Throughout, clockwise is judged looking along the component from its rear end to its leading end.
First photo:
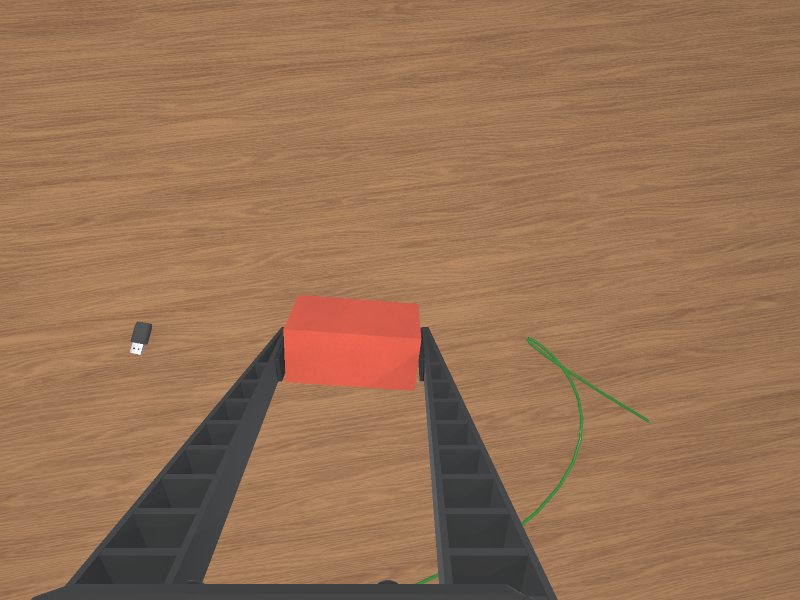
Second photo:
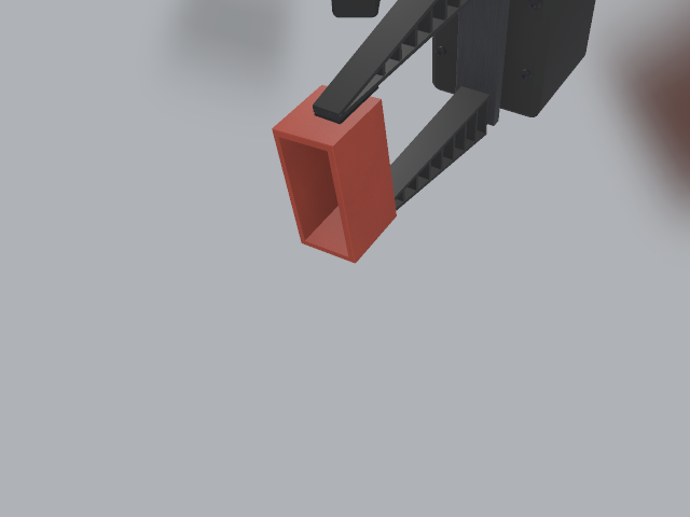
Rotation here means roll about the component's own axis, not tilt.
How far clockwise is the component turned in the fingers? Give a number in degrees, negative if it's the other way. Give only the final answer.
+5
